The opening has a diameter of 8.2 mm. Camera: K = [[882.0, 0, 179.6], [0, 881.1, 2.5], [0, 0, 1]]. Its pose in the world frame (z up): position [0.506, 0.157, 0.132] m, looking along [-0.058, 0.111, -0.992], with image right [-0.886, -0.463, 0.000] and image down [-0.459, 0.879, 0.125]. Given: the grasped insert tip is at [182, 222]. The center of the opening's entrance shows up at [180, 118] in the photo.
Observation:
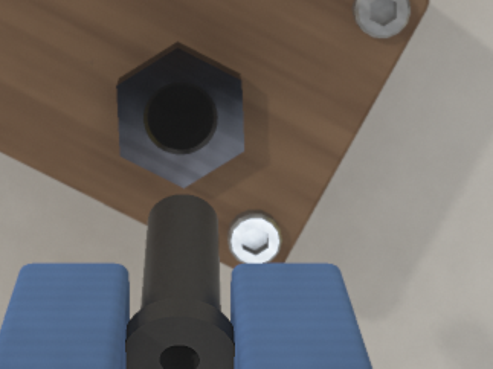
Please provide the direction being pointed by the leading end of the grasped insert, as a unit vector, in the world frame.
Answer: [0.13, -0.28, -0.95]
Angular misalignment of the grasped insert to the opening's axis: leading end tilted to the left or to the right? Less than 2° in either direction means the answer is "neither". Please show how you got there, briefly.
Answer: Leading end at [182, 222]
10 mm back along its center line: [181, 295]
If it were straight, that would be at [183, 265]
The difference has a component of 2.3 px to the left
At about 11.29 px/mm, that's 2.3 / 11.29 = 0.2 mm
Its back end leans asin(0.2 / 10) = 1° that way, so its leading end points to the right
Final answer: neither
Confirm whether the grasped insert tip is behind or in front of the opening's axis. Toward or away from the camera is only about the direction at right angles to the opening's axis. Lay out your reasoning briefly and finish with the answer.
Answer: Leading end at [182, 222], opening at [180, 118]
Gap along the axis ≈ 21.1 mm
Pushed straight in, it lands at [182, 159]
Its miss has a component of 40.4 px away from the viewer
Scale that way ≈ 7.92 px/mm
Offset = 40.4 / 7.92 = 5.1 mm
Final answer: Behind
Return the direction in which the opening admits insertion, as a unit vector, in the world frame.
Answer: [0.00, 0.00, -1.00]
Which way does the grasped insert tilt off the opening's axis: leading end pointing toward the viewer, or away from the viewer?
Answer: Toward
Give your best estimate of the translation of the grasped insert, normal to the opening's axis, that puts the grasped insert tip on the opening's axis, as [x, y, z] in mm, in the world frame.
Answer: [2.5, -4.4, 0.0]
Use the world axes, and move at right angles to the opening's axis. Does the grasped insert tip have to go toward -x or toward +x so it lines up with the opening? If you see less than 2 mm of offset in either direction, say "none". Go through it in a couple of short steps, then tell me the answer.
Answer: Move to the right ≈ -0.2 mm, along [-0.88, -0.47, 0.00]
Move away from the viewer ≈ -5.1 mm, along [-0.47, 0.88, 0.00]
x: -0.2 × -0.88 + -5.1 × -0.47 = 2.6 mm
Final answer: +x
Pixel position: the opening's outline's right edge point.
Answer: [214, 118]
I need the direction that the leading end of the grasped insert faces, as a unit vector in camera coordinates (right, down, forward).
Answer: [0.02, -0.42, 0.91]
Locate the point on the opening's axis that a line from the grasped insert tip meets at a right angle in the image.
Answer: [180, 173]
